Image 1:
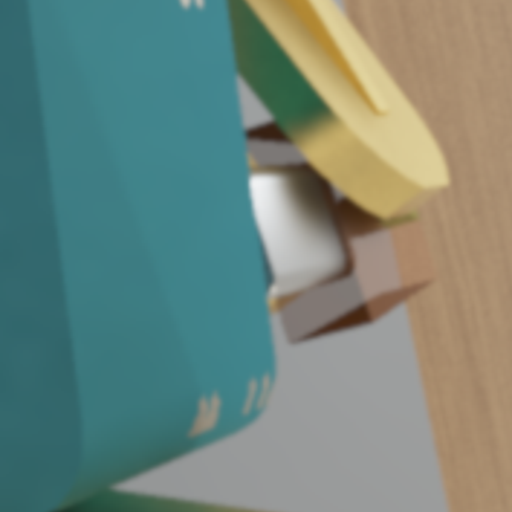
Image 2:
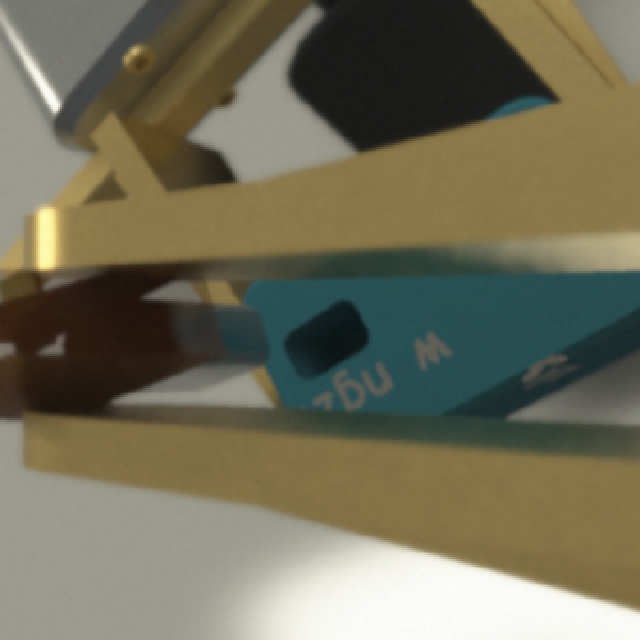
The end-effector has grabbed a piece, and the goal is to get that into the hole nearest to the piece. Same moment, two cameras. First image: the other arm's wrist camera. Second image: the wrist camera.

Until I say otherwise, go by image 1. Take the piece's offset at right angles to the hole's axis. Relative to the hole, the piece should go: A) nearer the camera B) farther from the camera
A

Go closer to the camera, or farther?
Closer.

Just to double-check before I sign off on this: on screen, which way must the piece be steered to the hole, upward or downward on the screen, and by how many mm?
Downward, 1.8 mm

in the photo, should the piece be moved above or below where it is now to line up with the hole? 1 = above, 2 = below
2
